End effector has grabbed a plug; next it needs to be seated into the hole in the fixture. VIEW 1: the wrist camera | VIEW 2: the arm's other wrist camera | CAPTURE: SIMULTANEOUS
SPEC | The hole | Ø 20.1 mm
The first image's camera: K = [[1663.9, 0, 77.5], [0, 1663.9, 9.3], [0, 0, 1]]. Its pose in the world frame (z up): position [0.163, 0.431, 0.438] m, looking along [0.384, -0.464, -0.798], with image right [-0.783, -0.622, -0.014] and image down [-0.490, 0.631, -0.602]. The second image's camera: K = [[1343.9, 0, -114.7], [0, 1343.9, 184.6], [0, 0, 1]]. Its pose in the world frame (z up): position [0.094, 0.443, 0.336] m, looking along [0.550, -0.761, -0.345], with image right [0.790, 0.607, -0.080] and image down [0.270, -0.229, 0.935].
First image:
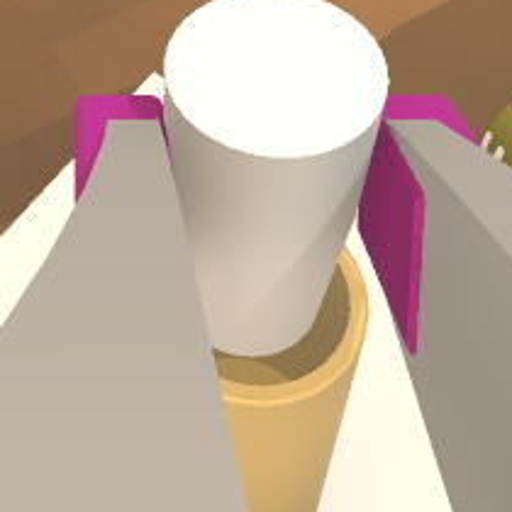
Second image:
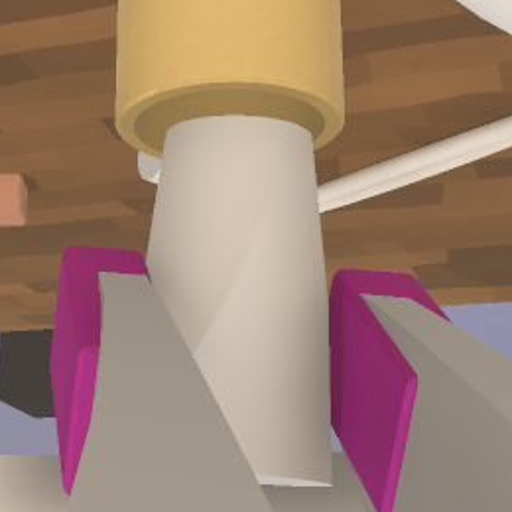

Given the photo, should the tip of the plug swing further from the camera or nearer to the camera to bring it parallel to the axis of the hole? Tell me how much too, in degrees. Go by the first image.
7° further

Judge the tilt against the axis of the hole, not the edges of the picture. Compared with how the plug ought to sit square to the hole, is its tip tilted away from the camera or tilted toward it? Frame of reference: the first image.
Toward it

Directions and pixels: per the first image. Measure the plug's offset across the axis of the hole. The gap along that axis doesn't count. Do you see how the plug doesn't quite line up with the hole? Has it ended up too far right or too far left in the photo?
It's ended up too far left.

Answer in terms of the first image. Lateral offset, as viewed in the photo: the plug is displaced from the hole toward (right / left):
Left

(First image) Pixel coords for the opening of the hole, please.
(255, 298)

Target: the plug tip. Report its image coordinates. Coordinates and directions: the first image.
(246, 294)

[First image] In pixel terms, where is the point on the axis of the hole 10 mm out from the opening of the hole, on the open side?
(262, 252)

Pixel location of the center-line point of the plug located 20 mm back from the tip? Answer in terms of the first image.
(261, 179)

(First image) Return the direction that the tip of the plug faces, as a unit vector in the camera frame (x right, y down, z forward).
[0.00, 0.69, 0.73]

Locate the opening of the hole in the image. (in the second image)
(227, 127)

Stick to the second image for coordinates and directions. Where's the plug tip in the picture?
(237, 136)

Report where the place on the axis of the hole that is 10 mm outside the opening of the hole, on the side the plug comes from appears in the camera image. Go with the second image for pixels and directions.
(228, 214)

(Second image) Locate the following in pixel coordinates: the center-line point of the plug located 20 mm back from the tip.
(232, 320)

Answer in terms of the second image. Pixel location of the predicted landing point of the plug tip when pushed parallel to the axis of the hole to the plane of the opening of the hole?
(237, 128)

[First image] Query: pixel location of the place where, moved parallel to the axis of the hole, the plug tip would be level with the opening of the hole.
(245, 298)

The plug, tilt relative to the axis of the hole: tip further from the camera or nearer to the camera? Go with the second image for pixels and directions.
Nearer

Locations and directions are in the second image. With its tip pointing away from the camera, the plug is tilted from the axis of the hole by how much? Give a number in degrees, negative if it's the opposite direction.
-6
